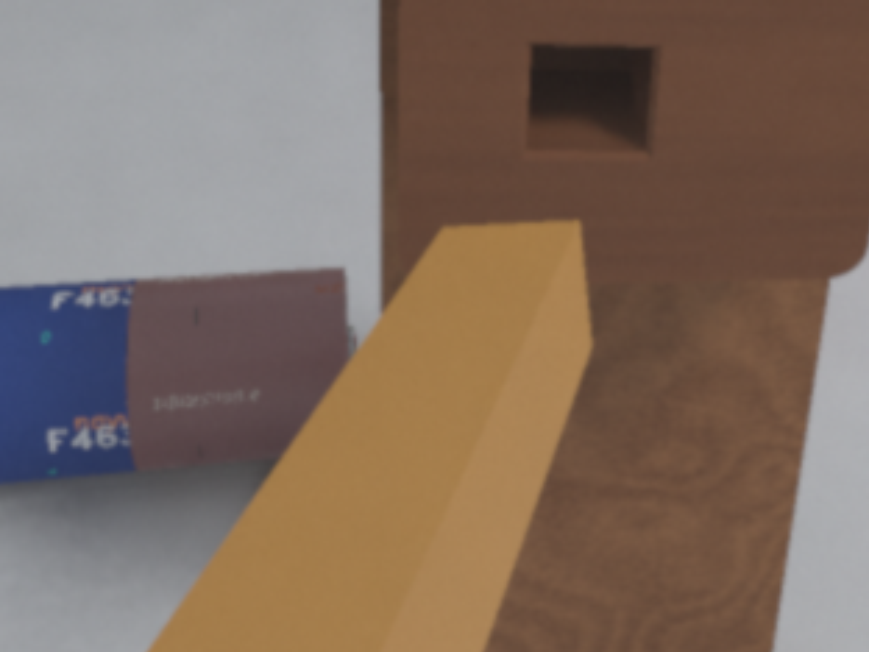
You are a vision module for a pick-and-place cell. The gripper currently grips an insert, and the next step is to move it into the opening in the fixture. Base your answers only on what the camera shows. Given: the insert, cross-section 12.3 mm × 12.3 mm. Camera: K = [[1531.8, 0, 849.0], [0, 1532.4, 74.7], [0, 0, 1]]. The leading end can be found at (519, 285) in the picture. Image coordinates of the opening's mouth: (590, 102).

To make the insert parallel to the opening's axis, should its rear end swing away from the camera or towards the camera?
away

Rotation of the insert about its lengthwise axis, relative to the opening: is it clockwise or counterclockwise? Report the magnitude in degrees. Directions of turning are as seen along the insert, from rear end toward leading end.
counterclockwise, 9°

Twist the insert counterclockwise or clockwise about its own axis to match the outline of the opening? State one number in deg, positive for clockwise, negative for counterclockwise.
9

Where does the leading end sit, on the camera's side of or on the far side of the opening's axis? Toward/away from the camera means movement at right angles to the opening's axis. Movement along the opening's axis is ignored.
far side

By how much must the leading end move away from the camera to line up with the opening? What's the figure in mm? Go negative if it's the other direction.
-3.3

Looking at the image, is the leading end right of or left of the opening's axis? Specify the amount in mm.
left, 8.6 mm

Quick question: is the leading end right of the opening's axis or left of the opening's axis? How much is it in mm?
left, 8.6 mm

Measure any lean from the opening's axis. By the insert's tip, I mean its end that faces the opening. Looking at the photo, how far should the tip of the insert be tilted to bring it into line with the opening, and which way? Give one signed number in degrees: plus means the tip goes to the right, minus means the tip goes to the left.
-12°

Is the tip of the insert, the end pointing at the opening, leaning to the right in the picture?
Yes

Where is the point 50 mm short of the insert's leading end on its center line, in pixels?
(352, 613)

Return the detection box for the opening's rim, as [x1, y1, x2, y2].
[526, 47, 654, 154]

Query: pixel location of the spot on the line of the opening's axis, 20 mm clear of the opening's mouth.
(605, 205)

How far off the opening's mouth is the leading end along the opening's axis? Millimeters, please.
26.5 mm

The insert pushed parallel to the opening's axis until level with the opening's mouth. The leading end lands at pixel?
(510, 138)
